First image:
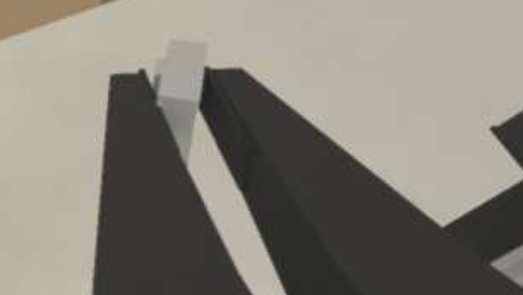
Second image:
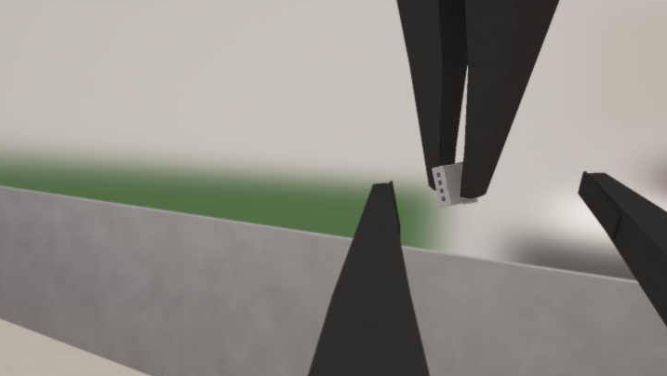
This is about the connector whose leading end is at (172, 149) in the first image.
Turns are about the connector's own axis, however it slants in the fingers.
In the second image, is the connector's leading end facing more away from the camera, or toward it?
toward
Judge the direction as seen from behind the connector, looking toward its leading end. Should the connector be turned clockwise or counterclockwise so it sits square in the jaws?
counterclockwise
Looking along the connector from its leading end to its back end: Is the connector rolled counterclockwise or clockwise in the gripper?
counterclockwise
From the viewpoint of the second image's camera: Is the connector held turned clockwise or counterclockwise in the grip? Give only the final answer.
counterclockwise
